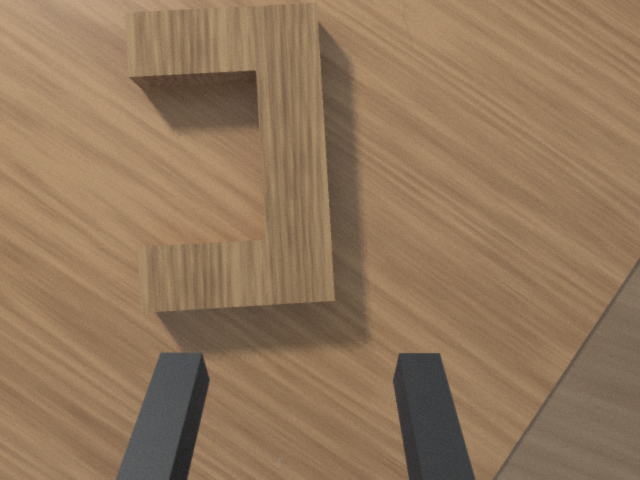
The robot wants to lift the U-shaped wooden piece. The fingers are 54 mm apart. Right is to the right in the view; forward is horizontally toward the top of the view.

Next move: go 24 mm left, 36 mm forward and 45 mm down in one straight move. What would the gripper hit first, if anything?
Nothing
